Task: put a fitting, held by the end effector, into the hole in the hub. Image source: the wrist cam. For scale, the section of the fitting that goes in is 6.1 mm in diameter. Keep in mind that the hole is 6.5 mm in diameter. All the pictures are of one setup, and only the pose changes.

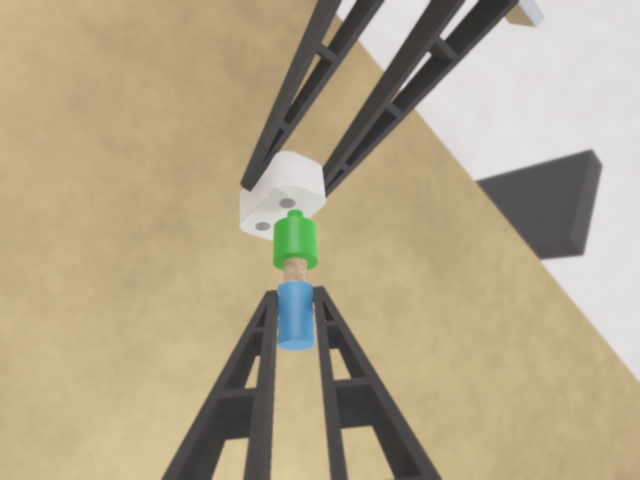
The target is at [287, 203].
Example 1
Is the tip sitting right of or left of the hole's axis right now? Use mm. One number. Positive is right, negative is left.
2.8

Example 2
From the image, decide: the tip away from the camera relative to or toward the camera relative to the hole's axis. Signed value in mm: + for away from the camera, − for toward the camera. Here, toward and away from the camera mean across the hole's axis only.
-0.6

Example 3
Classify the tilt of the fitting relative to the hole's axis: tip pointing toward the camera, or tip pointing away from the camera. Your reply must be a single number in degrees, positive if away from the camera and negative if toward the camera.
-4
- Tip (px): [295, 213]
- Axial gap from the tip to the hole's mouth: 5.3 mm

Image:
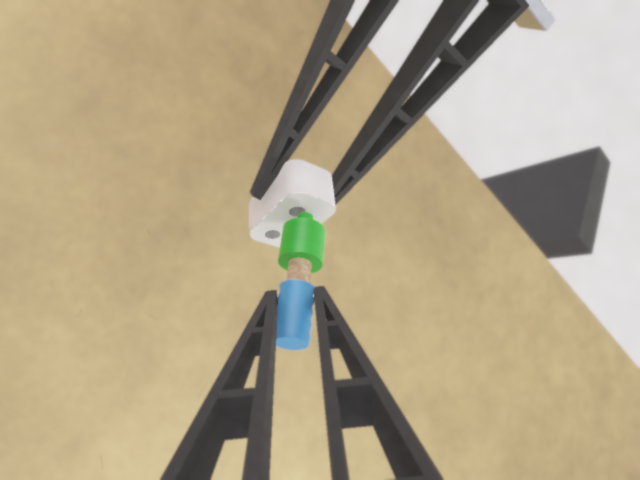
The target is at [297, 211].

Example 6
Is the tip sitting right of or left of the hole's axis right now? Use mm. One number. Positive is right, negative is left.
3.1

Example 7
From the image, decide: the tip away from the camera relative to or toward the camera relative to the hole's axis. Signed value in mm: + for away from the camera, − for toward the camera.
0.2

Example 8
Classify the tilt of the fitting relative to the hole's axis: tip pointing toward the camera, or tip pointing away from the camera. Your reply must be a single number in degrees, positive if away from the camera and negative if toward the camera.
0
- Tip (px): [305, 216]
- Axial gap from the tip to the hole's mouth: 2.4 mm

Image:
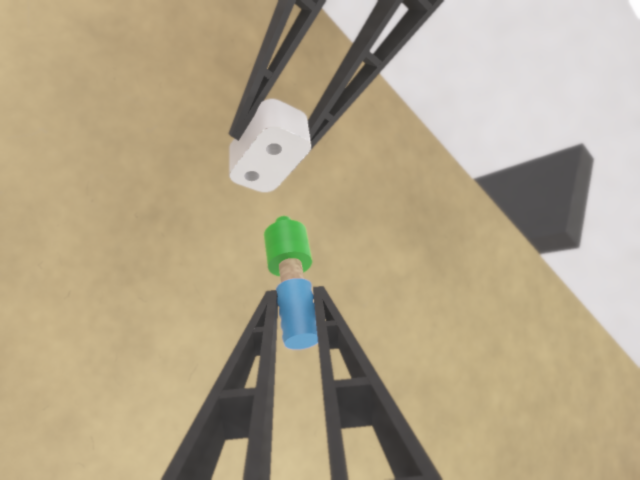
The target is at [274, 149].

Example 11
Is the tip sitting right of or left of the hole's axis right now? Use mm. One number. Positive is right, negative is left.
1.1

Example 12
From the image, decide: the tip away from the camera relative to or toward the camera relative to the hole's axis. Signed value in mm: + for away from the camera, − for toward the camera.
10.4

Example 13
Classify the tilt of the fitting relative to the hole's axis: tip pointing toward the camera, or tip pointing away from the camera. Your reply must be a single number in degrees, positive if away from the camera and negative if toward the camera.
2
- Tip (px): [283, 220]
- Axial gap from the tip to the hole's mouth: 27.9 mm

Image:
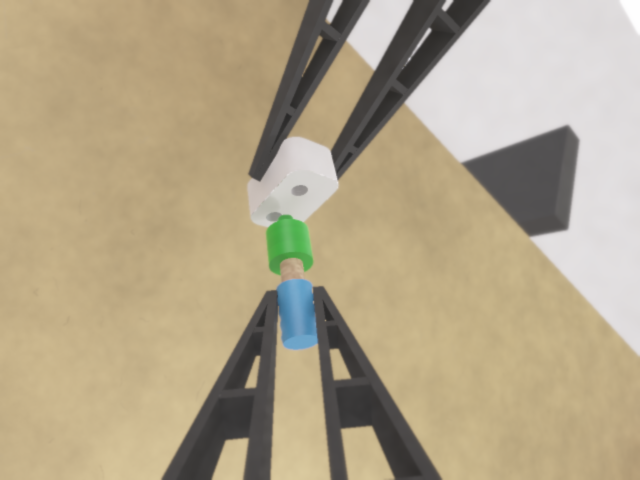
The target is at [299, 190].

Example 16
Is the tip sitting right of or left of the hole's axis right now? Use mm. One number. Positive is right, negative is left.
-7.0

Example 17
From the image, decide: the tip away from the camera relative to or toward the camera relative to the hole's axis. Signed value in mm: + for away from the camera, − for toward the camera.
9.2

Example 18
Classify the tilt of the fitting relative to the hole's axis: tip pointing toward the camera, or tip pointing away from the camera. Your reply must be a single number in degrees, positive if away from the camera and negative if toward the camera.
3
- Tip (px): [285, 219]
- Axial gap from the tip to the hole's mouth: 5.2 mm

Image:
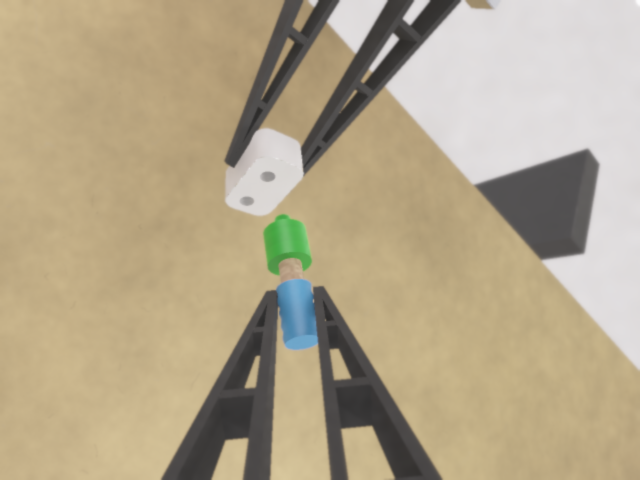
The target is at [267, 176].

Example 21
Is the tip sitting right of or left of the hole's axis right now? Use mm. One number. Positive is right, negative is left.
4.7

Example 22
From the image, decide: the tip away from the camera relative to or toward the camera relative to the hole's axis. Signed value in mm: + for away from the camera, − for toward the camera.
-2.6
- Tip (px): [282, 218]
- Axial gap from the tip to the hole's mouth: 24.2 mm

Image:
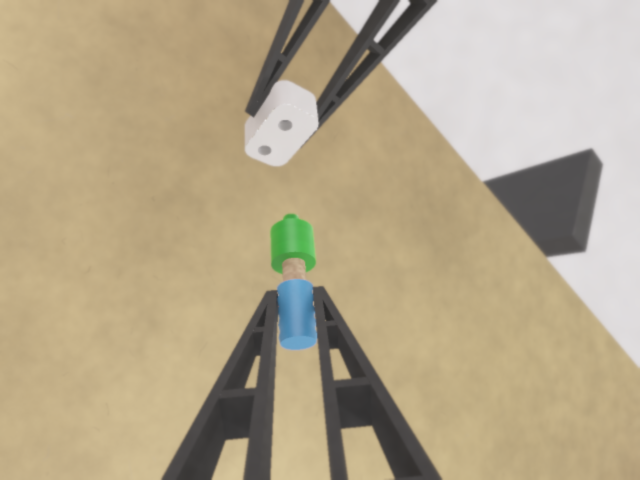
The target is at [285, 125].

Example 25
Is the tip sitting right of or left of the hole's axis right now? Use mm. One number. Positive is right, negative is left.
0.0

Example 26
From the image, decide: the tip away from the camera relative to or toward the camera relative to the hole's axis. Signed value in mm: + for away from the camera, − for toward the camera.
0.0

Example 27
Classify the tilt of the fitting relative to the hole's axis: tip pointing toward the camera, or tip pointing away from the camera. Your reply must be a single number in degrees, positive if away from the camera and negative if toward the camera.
0
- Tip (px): [290, 218]
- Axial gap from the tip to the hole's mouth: 51.6 mm

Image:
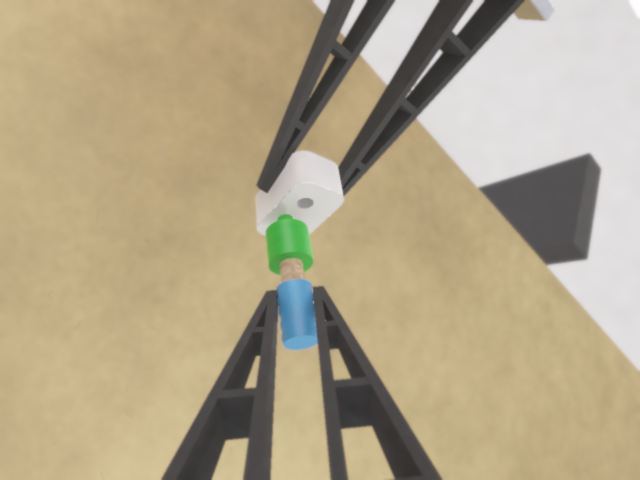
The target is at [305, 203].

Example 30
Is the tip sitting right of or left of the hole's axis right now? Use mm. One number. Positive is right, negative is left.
-8.2

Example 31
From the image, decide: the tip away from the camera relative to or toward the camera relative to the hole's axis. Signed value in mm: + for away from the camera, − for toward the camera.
4.3

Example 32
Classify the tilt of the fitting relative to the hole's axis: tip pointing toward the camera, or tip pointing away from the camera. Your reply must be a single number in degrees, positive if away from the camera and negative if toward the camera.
0
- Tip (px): [285, 218]
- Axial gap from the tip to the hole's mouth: 3.0 mm

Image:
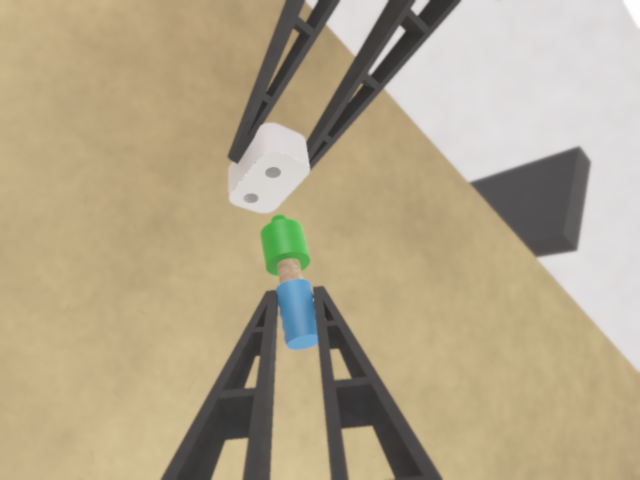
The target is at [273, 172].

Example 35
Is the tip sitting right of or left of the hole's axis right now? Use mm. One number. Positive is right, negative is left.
0.6

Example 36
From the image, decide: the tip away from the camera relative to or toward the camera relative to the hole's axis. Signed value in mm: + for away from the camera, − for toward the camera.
3.2

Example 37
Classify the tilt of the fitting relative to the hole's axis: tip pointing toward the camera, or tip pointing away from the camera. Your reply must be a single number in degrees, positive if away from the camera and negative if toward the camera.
0
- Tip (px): [278, 219]
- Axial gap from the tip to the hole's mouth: 21.0 mm
